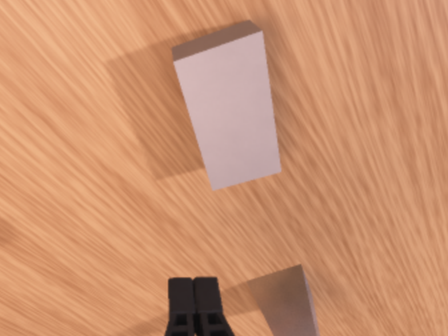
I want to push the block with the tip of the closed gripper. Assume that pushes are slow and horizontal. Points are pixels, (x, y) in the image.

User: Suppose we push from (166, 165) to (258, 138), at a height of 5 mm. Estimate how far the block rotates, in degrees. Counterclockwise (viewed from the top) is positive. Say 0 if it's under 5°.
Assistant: 52

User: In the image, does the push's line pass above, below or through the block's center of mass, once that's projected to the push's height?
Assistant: Below it

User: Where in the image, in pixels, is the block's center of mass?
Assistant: (229, 112)

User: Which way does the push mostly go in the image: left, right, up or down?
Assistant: right
